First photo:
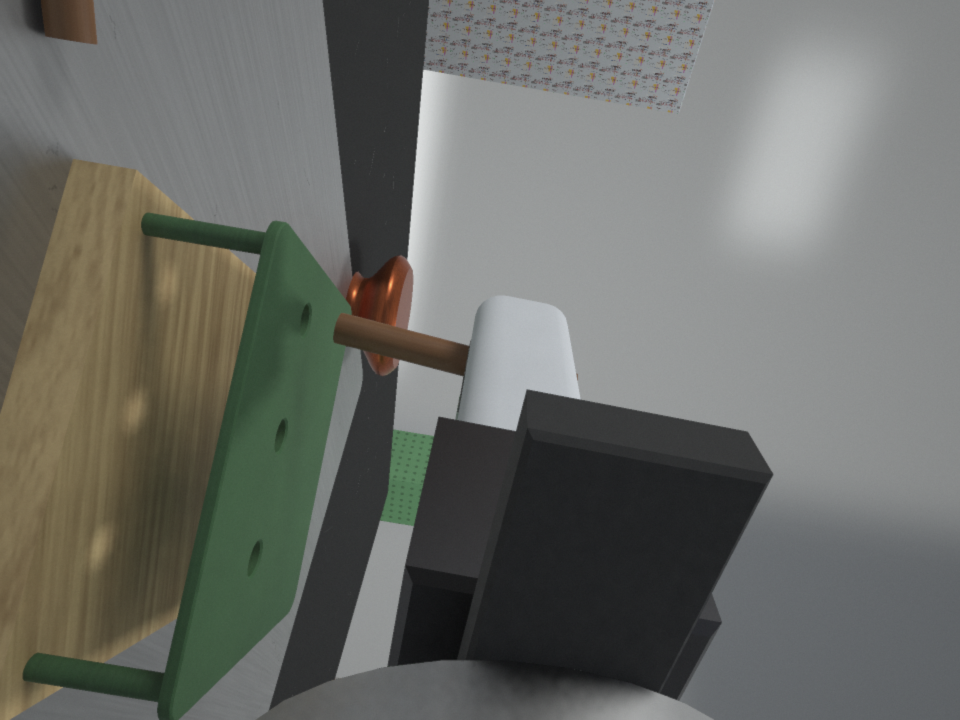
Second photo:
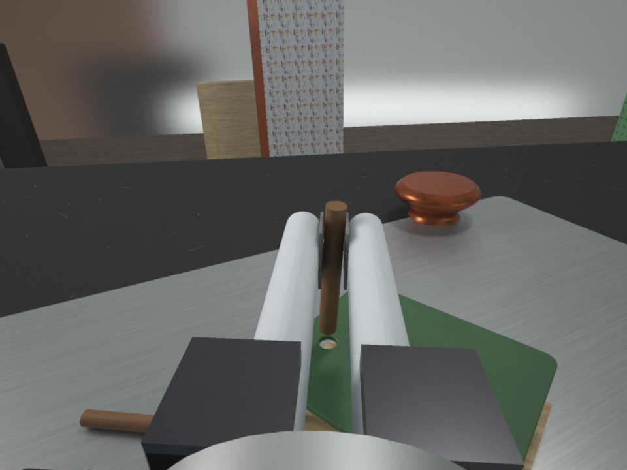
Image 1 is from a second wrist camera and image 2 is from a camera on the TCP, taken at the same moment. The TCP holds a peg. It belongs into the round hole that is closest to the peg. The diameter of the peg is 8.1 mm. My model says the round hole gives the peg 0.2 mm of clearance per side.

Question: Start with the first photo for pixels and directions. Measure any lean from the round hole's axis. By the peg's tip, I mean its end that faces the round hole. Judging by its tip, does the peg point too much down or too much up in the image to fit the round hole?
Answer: up

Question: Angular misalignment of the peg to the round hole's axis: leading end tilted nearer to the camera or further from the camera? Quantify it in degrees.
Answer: further, 1°

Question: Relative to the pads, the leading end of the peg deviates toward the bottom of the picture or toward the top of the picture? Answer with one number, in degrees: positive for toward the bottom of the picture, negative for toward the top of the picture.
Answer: -2

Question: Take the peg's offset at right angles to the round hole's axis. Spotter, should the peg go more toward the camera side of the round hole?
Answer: No
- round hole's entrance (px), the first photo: (306, 320)
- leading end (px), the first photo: (338, 327)
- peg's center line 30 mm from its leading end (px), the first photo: (451, 357)
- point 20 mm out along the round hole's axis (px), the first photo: (382, 333)
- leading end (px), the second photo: (327, 328)
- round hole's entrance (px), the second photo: (327, 341)
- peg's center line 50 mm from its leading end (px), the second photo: (334, 234)
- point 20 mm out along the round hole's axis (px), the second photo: (327, 307)
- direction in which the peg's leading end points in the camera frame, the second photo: [-0.03, 0.86, 0.52]
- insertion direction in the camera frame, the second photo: [0.03, 0.89, 0.46]
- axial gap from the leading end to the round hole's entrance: 8.9 mm
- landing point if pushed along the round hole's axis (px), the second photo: (327, 343)
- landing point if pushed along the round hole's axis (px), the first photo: (304, 322)
